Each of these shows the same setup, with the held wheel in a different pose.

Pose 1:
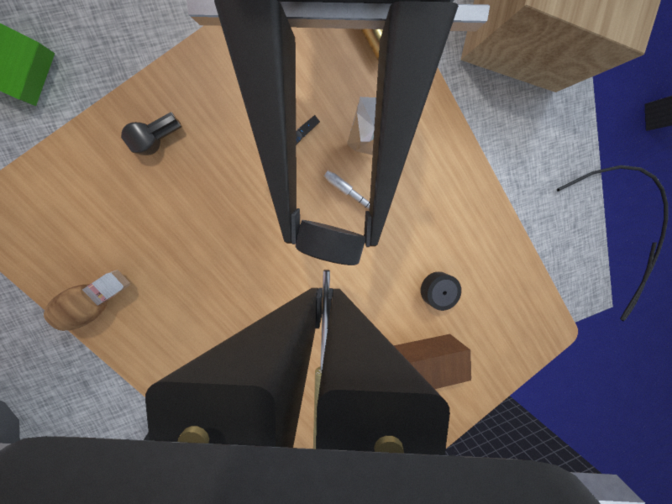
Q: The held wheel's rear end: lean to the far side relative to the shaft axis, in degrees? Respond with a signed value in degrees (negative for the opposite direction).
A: 0

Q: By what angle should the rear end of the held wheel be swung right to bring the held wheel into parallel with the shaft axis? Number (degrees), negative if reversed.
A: -13

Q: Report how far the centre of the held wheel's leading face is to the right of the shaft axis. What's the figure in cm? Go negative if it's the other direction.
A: 0.00

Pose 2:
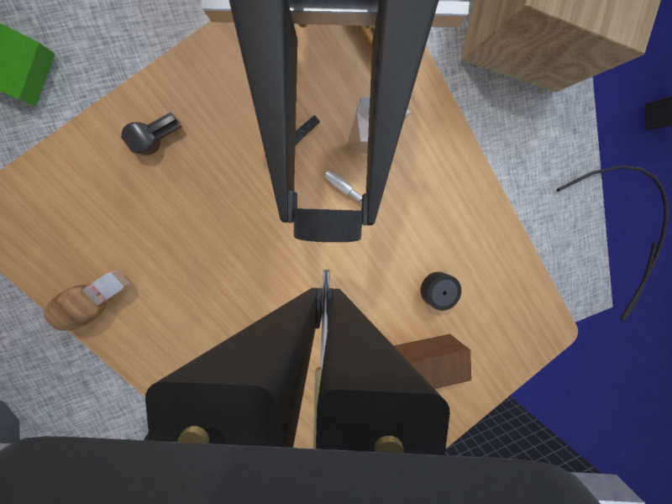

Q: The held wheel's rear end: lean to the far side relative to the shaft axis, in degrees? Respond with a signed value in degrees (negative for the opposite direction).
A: 0

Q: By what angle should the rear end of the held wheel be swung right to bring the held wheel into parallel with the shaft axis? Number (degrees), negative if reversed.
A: 0

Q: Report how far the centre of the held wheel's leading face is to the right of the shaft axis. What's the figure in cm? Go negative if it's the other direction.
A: 0.00

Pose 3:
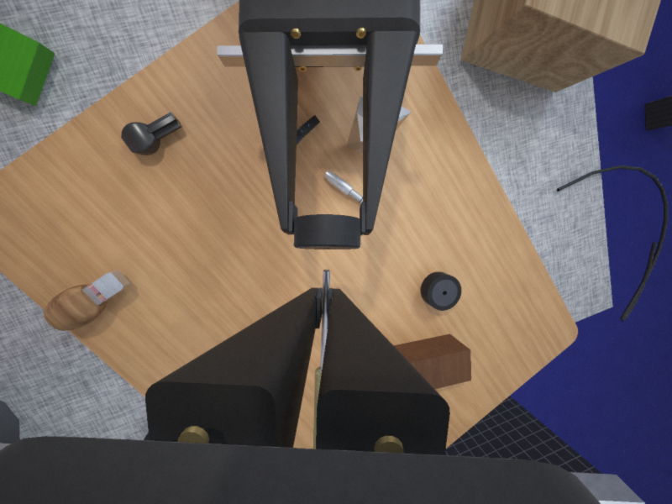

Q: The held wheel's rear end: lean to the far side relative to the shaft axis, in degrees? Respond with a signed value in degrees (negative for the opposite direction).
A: 11

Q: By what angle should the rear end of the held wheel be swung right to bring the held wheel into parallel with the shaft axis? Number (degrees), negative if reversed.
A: 1

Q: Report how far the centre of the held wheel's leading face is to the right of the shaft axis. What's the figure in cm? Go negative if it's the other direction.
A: 0.00

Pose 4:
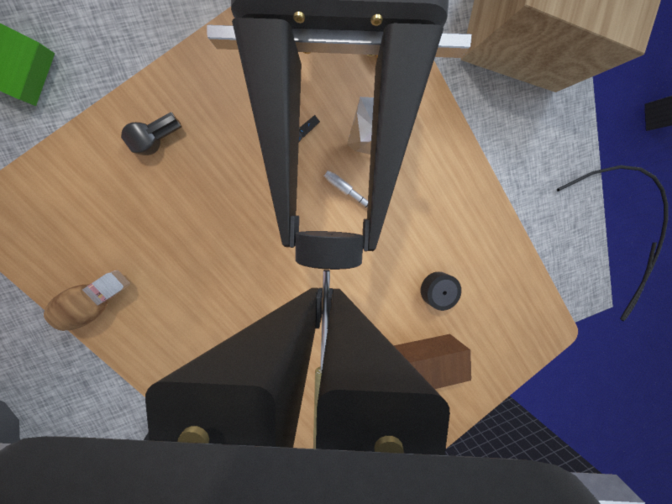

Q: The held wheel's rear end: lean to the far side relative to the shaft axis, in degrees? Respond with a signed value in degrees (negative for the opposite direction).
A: 0

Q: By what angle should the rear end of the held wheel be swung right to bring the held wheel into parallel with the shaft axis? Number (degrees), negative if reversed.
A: -1

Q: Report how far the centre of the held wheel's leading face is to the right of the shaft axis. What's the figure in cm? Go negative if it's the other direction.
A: 0.10

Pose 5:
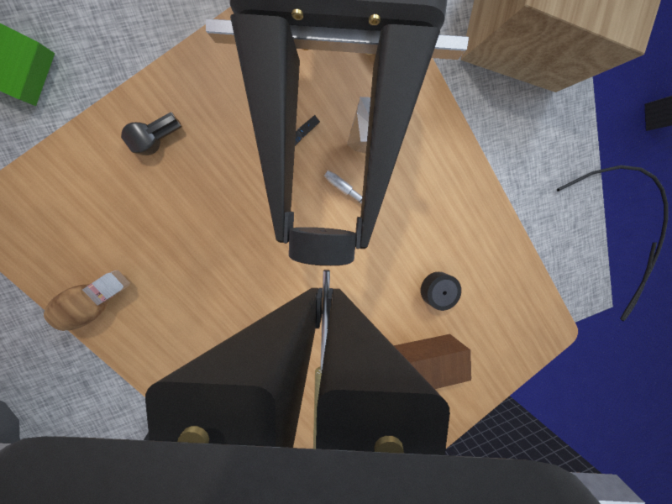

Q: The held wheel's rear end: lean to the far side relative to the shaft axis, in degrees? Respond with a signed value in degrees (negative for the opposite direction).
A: -1

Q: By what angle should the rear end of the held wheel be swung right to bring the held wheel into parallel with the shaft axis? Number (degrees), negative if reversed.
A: -2

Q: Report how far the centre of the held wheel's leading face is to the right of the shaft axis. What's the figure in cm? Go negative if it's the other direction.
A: -0.30
